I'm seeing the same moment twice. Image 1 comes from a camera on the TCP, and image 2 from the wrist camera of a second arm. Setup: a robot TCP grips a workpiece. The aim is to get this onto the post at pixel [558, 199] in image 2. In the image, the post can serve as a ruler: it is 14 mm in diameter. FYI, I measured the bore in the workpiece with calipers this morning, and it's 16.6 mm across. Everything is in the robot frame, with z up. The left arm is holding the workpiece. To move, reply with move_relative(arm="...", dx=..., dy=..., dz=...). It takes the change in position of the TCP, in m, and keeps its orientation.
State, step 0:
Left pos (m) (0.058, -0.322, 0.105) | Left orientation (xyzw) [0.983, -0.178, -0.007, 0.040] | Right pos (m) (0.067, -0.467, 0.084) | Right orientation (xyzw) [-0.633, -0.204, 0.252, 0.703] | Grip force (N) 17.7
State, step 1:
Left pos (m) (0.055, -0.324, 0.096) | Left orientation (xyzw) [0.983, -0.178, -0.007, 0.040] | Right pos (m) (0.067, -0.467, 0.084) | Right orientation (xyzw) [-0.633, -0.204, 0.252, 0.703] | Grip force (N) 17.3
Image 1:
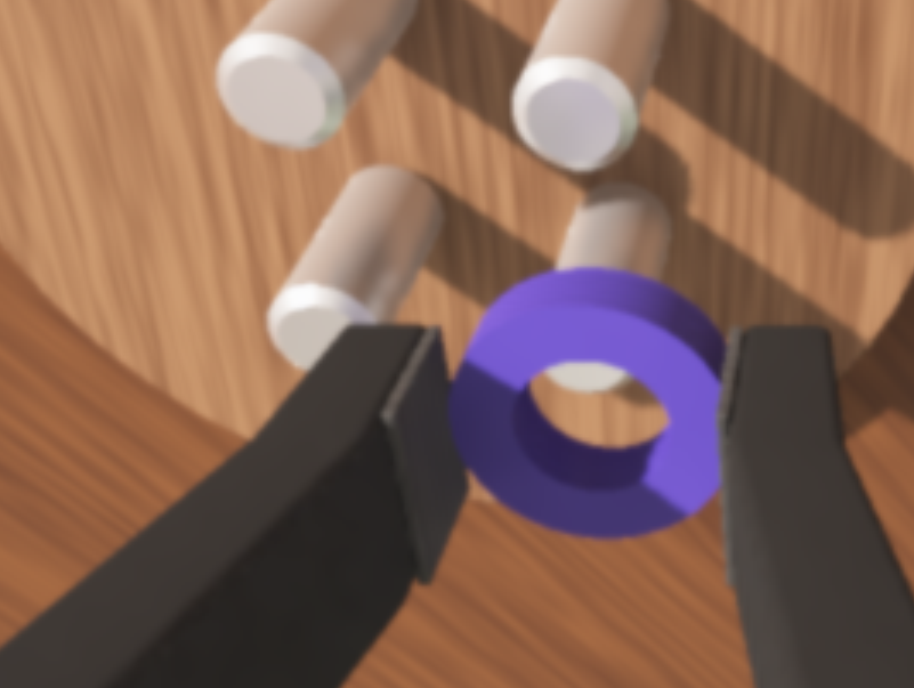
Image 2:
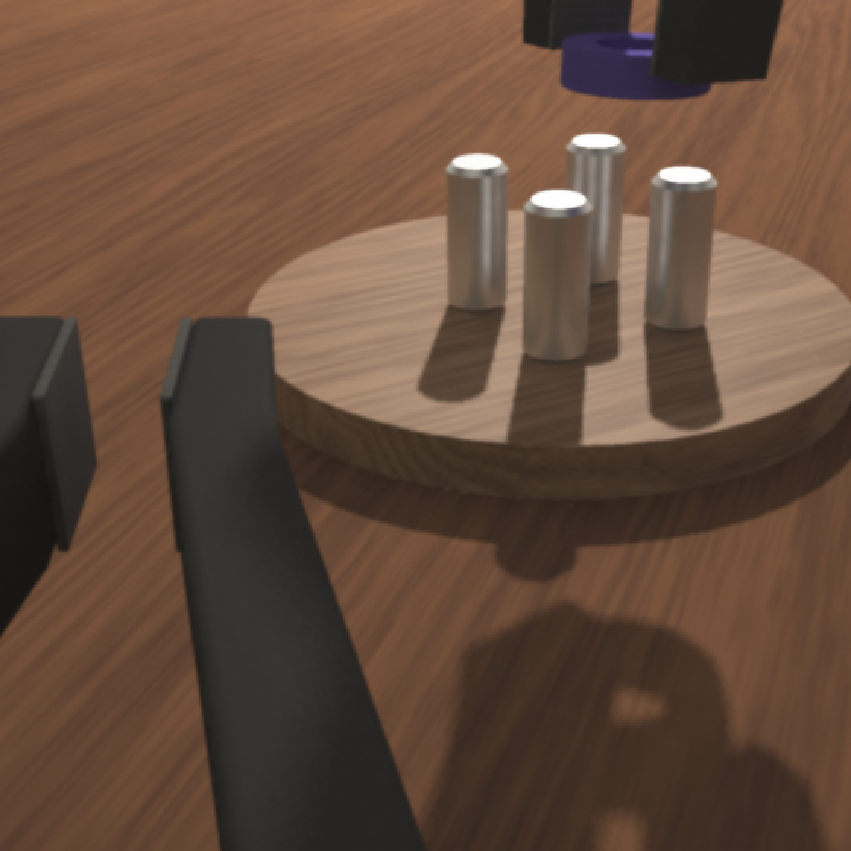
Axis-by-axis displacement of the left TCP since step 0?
(-0.003, -0.002, -0.009)
